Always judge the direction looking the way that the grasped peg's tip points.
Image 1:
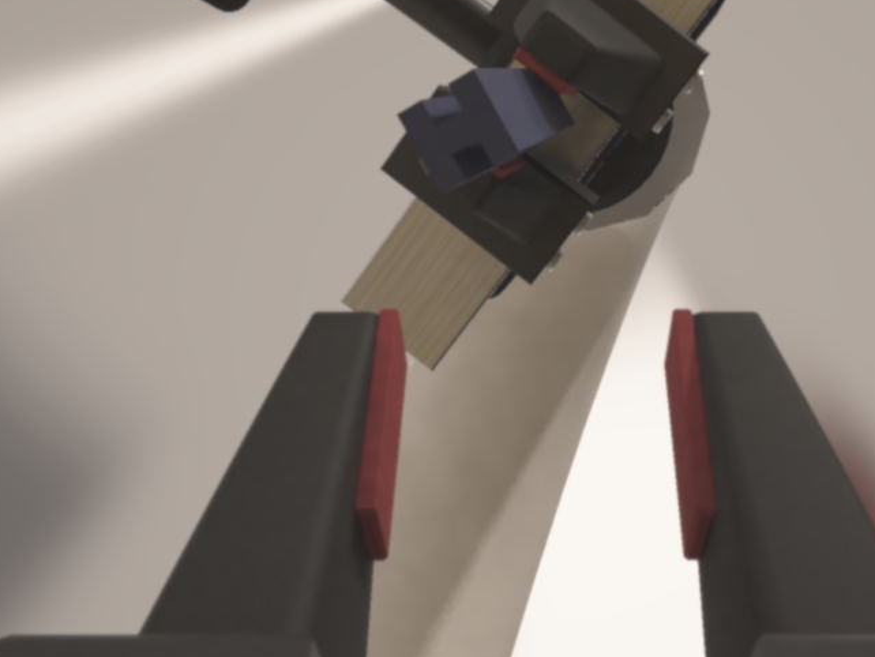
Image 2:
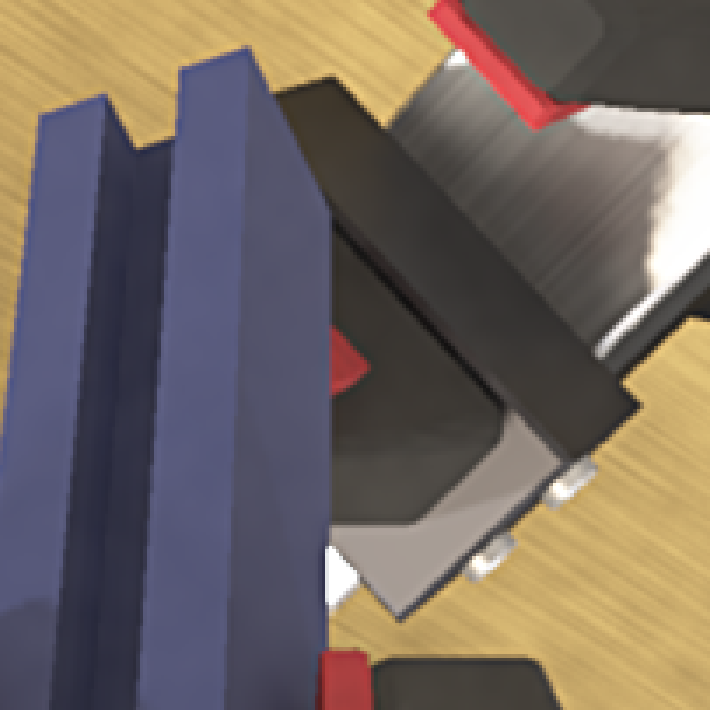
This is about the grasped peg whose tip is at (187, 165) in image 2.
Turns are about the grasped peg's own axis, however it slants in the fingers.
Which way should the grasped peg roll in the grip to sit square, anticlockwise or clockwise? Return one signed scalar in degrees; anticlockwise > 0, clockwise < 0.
-23.8
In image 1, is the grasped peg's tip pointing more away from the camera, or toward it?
toward
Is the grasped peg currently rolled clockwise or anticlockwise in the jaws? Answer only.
anticlockwise
